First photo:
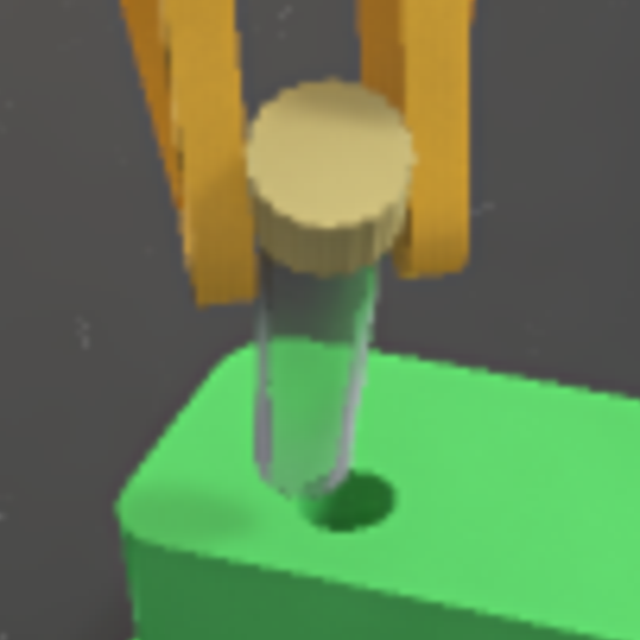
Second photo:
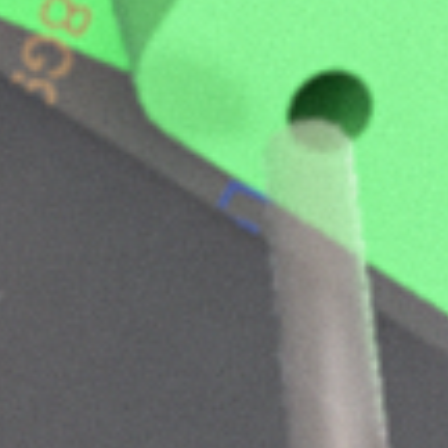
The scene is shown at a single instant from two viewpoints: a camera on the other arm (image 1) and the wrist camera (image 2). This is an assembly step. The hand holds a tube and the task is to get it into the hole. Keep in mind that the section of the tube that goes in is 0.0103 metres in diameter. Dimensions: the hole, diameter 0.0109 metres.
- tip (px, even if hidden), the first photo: (302, 455)
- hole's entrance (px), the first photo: (346, 500)
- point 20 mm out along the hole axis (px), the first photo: (335, 347)
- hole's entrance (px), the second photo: (329, 111)
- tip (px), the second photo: (305, 144)
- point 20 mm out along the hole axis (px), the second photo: (368, 166)
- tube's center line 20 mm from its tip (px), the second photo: (320, 287)
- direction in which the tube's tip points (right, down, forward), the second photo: [0.01, -0.91, 0.41]
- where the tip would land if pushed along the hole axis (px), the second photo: (292, 123)
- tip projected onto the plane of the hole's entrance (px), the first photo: (307, 515)
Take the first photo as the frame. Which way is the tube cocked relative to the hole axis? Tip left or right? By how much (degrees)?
left, 3.6°
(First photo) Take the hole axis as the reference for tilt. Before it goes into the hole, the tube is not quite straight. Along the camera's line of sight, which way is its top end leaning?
Toward the camera
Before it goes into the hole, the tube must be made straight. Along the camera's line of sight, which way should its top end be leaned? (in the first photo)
Away from the camera
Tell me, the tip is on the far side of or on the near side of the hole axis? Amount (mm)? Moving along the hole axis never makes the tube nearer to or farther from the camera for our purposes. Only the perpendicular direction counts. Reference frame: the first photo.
near side, 2.1 mm
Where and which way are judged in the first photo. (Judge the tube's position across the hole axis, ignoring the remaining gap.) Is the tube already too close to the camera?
Yes
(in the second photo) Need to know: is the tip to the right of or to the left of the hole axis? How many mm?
left, 4.5 mm
